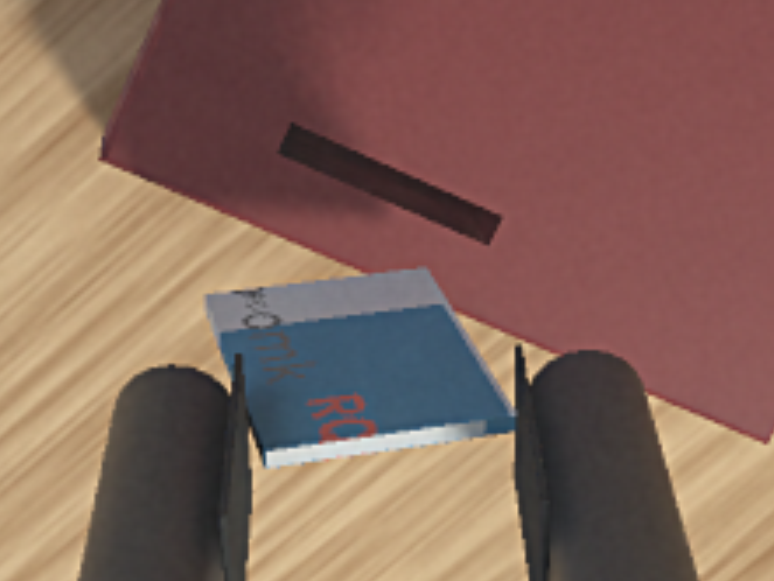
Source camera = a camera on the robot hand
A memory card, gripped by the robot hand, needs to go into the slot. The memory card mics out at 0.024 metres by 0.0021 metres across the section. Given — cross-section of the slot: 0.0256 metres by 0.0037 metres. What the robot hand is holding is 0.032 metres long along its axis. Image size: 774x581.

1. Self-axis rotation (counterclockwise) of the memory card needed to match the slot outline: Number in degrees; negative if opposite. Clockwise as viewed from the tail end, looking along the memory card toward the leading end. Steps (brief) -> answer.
Across its leading end, its midline runs from (204, 302) to (425, 275)
Matched to the slot, that would run from (214, 253) to (413, 322)
So it's rolled about 28° counterclockwise
=> -28

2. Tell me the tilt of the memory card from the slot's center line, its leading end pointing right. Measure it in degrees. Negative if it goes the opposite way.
-5

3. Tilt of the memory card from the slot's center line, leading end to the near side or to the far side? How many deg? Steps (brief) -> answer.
If it were straight, the memory card would be seen about 17° from end-on
It's seen about 29° from end-on
Its tail end leans 29 - 17 = 12° to the far side, so its leading end points to the near side
=> 12° to the near side

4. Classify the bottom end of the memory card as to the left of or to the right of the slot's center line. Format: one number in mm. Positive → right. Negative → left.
-11.1

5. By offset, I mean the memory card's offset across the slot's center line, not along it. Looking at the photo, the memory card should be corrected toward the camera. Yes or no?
Yes

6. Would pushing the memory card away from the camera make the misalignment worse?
Yes
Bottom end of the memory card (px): (316, 288)
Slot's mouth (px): (391, 185)
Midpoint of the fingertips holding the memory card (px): (381, 418)
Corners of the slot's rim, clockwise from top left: (291, 122), (503, 216), (488, 246), (276, 153)
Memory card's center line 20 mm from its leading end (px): (361, 379)
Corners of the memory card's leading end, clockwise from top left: (203, 293), (426, 266), (425, 284), (205, 311)
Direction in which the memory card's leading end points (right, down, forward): [-0.28, -0.48, 0.83]
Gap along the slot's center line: 7.5 mm
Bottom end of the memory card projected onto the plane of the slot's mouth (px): (312, 269)
